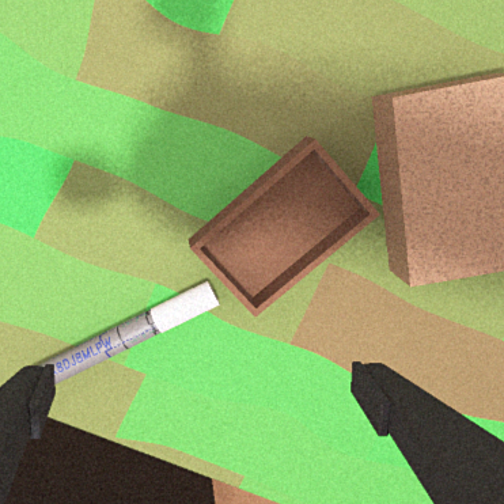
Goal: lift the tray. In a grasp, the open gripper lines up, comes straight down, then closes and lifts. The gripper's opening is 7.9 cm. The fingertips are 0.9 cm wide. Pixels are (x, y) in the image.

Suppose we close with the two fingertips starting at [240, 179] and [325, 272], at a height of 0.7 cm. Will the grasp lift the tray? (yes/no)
yes
